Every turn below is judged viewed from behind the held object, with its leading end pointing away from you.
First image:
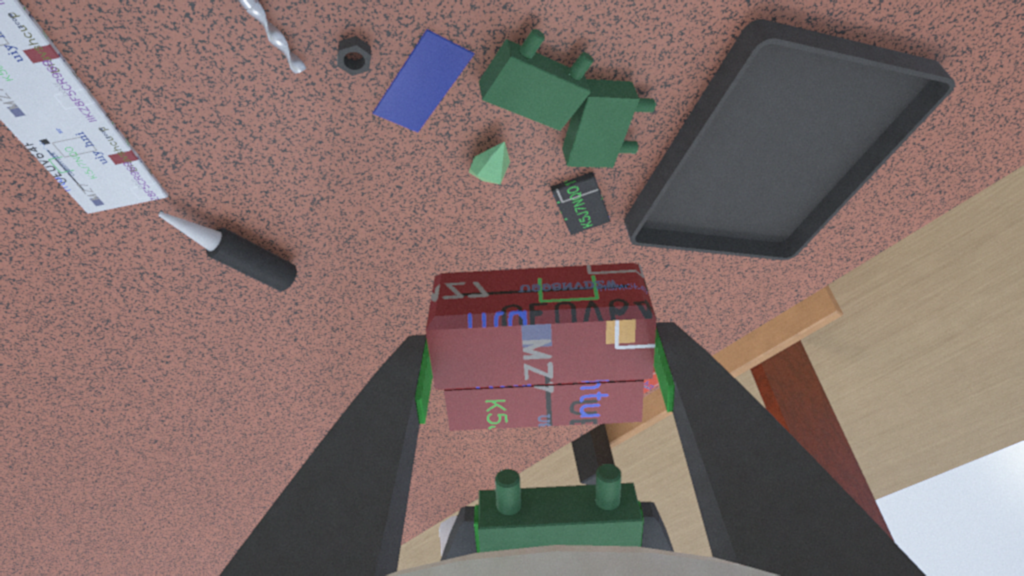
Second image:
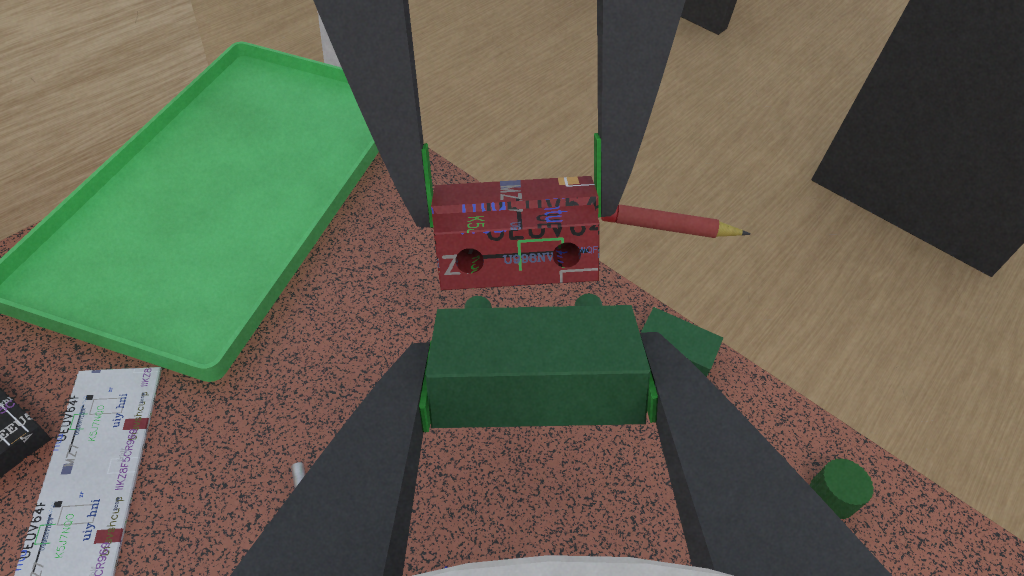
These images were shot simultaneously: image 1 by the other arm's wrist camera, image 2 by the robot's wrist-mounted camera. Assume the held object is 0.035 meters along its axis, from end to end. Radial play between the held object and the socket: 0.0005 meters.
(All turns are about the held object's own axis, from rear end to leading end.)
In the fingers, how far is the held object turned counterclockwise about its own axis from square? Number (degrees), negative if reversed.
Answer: -2
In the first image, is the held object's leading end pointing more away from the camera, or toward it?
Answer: Toward
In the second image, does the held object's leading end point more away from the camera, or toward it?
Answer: Away
